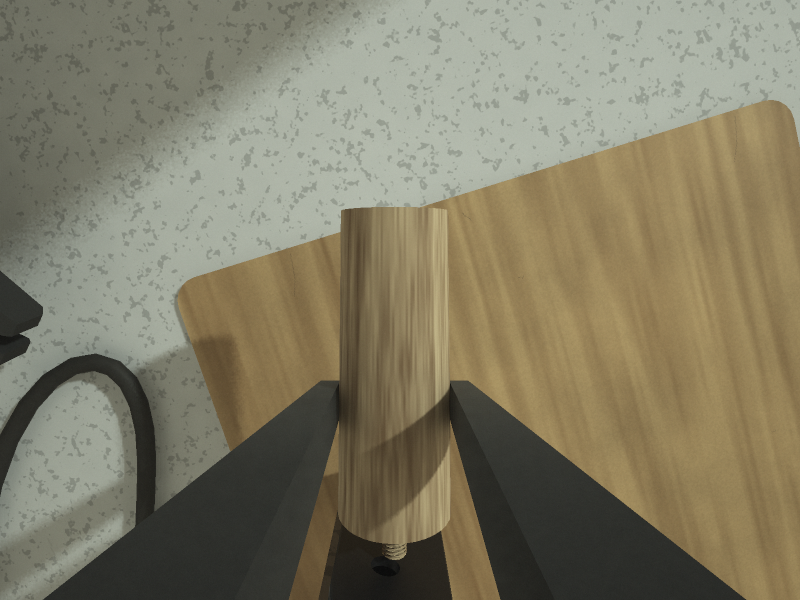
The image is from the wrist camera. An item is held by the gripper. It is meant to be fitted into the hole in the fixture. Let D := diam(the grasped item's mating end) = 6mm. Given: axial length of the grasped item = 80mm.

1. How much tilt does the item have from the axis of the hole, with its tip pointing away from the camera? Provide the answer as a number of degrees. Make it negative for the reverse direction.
2
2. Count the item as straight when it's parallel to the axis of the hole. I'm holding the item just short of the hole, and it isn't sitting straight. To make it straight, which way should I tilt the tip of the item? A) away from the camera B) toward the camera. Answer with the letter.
B
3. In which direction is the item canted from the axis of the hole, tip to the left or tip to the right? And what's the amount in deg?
10° right
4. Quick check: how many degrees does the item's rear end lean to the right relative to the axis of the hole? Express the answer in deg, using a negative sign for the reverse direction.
-10
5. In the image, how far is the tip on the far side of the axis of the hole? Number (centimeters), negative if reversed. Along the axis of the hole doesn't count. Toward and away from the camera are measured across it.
0.23
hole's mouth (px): (385, 565)
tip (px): (394, 552)
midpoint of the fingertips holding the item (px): (394, 395)
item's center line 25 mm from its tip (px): (394, 452)
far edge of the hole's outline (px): (387, 556)
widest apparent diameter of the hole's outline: 30 px
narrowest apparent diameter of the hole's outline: 19 px
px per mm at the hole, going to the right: 4.3
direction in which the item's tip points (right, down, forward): [0.00, 0.99, 0.12]
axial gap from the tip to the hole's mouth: 0.23 cm
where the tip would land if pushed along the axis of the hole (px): (392, 561)
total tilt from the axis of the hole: 10°
